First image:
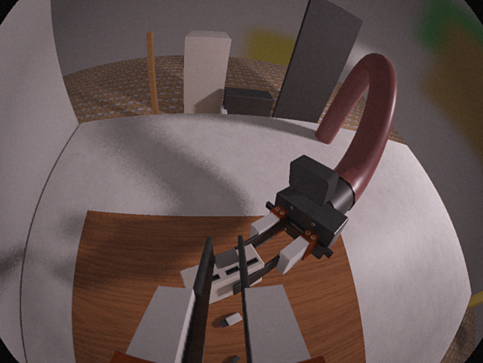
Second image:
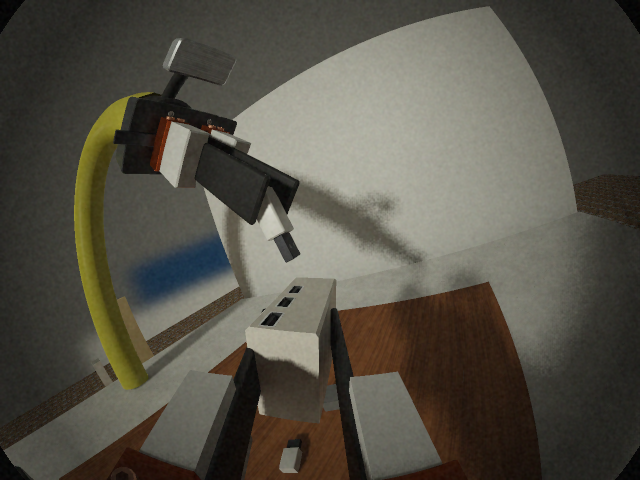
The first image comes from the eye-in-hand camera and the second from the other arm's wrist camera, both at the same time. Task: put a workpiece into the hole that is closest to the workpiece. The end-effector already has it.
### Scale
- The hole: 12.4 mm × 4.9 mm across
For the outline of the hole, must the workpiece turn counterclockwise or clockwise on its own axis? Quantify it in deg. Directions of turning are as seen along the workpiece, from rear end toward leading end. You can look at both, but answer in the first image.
counterclockwise, 2°
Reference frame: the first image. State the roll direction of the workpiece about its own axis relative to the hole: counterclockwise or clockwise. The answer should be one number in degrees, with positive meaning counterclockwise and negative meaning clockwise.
-2
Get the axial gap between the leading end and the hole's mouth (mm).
19.1 mm
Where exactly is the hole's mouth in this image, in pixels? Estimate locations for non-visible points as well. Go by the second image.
(285, 301)
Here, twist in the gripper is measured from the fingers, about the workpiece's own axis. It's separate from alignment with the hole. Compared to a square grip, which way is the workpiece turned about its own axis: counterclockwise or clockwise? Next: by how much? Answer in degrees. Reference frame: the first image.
counterclockwise, 20°
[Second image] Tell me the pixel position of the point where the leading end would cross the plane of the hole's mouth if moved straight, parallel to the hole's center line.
(294, 297)
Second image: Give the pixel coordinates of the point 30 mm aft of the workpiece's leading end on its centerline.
(264, 201)
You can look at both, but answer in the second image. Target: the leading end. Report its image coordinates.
(293, 258)
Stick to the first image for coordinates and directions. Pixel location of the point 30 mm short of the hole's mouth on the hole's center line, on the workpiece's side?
(229, 254)
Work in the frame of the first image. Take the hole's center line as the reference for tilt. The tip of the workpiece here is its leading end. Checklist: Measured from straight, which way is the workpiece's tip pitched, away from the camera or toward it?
The tip is pitched 27° away from the camera.
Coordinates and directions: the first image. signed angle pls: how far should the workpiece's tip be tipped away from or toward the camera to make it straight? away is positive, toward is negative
-27°
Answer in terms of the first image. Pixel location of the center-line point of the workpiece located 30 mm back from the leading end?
(226, 258)
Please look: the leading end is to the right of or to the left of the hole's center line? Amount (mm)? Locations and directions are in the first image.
left, 6.5 mm
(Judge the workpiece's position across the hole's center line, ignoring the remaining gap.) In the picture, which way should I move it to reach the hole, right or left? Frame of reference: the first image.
right
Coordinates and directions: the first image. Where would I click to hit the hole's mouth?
(232, 270)
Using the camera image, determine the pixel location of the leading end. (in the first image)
(222, 261)
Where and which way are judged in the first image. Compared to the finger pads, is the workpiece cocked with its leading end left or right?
left
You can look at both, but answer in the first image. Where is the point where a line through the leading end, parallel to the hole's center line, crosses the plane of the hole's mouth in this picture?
(225, 270)
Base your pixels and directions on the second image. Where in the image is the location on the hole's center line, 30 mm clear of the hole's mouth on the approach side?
(283, 235)
